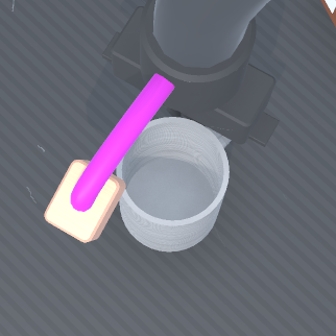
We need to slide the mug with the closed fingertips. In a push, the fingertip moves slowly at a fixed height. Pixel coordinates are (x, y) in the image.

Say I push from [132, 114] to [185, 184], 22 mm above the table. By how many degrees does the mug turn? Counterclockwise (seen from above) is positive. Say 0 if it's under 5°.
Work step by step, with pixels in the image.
In the image, it goes mostly down.
The center of mass is at [176, 183]. Projected to the push's height, it's at [175, 189].
The push's line passes right of the center of mass.
Pushing down, right of the center of mass, turns it clockwise.
Answer: -14
